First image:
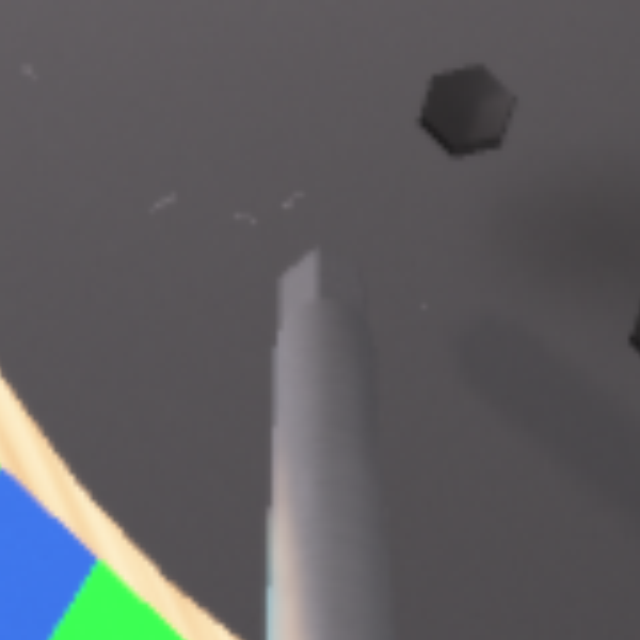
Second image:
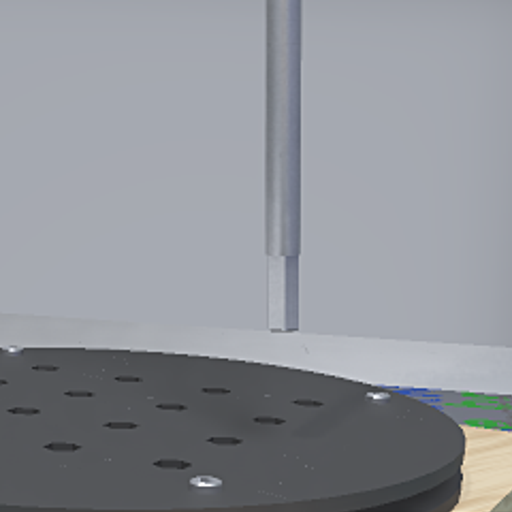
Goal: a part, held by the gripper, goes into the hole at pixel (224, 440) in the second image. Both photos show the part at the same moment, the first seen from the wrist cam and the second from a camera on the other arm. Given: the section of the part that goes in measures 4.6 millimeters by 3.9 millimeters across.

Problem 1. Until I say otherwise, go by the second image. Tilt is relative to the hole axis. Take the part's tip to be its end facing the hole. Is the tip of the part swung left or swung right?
It's swung right.
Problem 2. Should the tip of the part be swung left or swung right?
It should be swung left.
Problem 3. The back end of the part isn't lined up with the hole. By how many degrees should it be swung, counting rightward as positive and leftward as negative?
+3.4°
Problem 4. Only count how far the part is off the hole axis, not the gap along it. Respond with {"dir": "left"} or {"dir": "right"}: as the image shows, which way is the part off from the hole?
{"dir": "right"}
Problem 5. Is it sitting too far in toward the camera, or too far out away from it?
Too far in toward the camera
